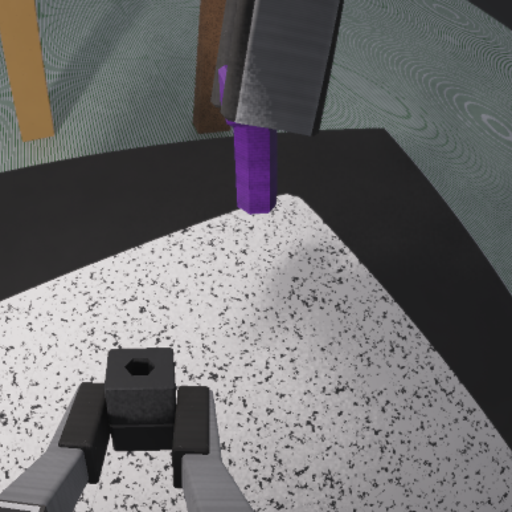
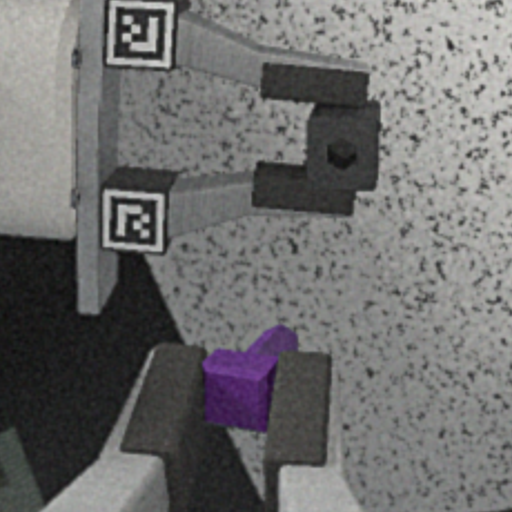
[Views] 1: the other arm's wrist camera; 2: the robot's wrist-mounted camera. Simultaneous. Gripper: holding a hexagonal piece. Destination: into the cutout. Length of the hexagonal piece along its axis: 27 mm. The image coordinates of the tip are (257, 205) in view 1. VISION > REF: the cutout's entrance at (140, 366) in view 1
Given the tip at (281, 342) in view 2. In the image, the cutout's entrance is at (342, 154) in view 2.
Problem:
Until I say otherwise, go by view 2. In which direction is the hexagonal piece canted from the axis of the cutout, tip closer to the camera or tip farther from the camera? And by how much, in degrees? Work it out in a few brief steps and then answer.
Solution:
Tip at (281, 342)
20 mm back along its center line: (245, 384)
If it were straight, that would be at (264, 399)
The difference has a component of 7.3 px closer to the camera
At about 5.06 px/mm, that's 7.3 / 5.06 = 1.4 mm
Its tail end leans asin(1.4 / 20) = 4° that way, so its tip points farther from the camera
Answer: Farther, 4°

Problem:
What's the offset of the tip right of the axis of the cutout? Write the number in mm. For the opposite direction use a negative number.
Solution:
-1.5

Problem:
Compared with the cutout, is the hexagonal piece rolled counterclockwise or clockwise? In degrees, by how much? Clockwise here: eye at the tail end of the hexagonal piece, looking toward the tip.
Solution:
Clockwise, 2°

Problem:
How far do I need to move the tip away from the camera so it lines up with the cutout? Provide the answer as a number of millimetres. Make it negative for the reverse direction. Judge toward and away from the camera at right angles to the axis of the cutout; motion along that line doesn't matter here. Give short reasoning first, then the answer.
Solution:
View 2: tip at (281, 342), cutout at (342, 154)
View 1: tip at (257, 205), cutout at (140, 366)
Let g be the gap along the axis, d the offset away from view 2's camera, and s the offset to the right in view 2
s ≈ -1.5 mm
In view 2 it looks 36.5 mm out along the axis: 0.26 g + 0.97 d + 0.02 s = 36.5
In view 1 it looks 28.8 mm out along the axis: 0.77 g - 0.2 d + 0.6 s = 28.8
Solving: g = 45.2 mm, d = 25.5 mm
Answer: -25.5
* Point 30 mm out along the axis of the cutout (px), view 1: (133, 259)
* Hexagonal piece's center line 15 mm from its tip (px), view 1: (255, 132)
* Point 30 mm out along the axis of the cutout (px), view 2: (331, 193)
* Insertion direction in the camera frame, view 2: [0.08, -0.36, 0.93]
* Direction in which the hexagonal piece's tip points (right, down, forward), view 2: [0.24, -0.23, 0.94]
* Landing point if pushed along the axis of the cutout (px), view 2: (307, 252)
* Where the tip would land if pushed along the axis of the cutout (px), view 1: (240, 384)
